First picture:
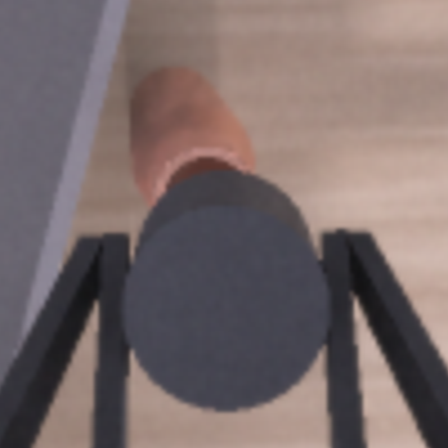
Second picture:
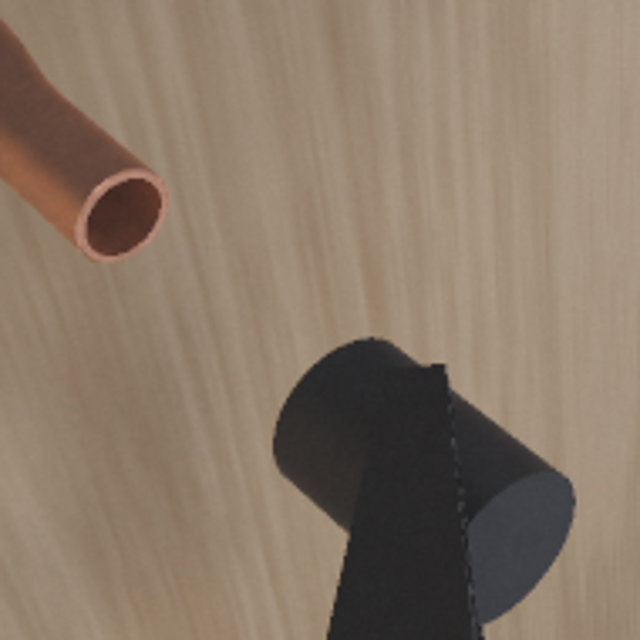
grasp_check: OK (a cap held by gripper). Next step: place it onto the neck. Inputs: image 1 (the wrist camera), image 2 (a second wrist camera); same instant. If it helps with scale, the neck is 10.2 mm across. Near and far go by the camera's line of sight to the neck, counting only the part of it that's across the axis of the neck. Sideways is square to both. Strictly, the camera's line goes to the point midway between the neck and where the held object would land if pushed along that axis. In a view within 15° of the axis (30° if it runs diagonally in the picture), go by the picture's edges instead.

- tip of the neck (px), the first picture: (206, 199)
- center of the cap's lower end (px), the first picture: (224, 257)
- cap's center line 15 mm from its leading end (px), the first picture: (225, 293)
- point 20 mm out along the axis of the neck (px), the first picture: (217, 229)
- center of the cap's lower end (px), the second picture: (339, 410)
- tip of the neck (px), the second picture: (123, 217)
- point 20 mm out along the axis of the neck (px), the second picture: (251, 329)
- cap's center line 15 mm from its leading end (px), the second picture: (460, 511)
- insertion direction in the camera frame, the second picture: [-0.66, -0.50, 0.56]
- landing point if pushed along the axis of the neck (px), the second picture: (121, 218)
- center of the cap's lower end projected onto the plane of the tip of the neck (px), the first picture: (205, 202)
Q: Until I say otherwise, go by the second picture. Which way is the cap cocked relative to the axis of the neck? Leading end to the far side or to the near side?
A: far side
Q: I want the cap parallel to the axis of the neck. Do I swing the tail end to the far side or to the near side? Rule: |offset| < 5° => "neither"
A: neither
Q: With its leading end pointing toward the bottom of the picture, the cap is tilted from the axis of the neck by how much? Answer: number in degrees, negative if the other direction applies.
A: 1
